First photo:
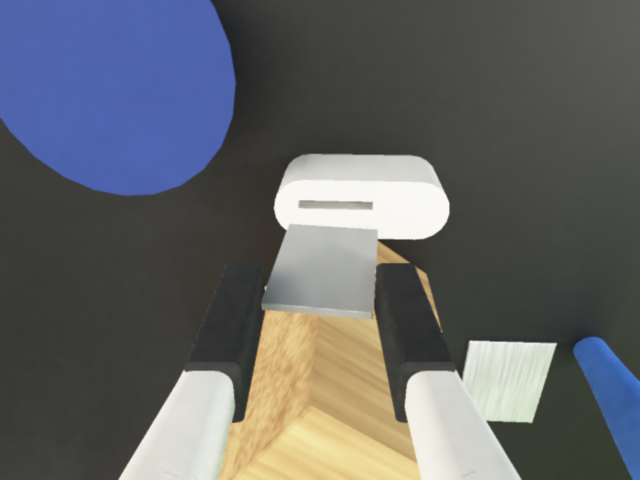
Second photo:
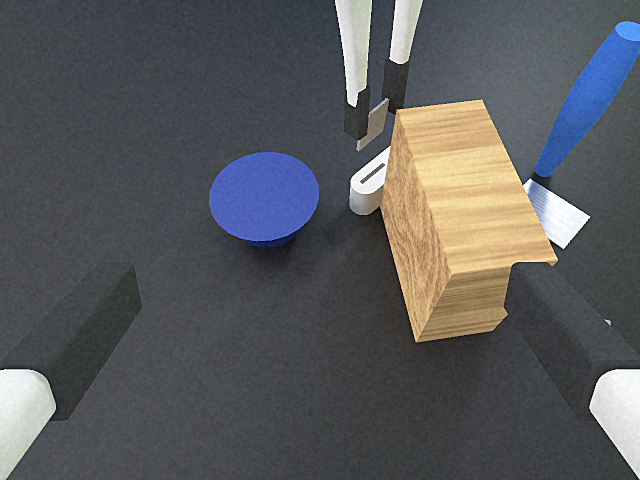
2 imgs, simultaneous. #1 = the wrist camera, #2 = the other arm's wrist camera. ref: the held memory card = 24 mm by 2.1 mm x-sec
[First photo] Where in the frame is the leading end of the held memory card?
(333, 229)

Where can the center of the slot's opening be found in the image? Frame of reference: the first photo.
(335, 205)

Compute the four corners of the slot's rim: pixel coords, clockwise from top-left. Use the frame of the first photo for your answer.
(297, 199), (373, 201), (373, 210), (298, 208)

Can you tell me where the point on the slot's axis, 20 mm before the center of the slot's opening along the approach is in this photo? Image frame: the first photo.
(333, 233)

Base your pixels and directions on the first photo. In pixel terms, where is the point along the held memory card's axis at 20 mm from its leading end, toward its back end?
(323, 276)

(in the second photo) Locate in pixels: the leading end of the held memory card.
(369, 140)

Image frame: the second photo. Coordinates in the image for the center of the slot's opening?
(372, 173)

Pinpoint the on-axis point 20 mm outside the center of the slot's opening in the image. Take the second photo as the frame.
(375, 154)

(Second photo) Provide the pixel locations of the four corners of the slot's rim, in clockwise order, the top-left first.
(359, 181), (382, 162), (385, 164), (362, 184)

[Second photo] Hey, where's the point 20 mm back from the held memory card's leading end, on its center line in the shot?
(372, 121)

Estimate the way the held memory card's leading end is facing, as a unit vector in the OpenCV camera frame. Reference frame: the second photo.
[0.00, 0.39, 0.92]

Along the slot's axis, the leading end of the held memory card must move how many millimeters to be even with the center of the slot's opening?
29 mm

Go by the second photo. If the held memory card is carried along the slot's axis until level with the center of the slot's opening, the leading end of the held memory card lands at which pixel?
(366, 168)

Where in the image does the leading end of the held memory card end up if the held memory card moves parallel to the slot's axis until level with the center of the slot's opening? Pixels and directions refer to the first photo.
(336, 187)

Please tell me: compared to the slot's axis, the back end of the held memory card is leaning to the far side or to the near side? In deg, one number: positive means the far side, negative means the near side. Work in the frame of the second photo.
-7

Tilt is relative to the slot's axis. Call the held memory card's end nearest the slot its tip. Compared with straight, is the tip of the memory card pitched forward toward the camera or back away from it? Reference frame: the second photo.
The tip is pitched back away from the camera.

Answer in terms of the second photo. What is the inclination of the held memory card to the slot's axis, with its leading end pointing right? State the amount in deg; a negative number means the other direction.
-2

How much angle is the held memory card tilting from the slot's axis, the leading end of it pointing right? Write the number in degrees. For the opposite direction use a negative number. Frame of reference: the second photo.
-2

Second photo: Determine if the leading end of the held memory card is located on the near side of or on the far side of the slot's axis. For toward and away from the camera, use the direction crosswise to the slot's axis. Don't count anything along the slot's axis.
far side

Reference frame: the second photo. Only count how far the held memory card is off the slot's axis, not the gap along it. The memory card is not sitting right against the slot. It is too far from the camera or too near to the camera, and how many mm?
Too far from the camera, by 4 mm.

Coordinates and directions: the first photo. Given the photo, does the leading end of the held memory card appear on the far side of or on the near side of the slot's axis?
near side
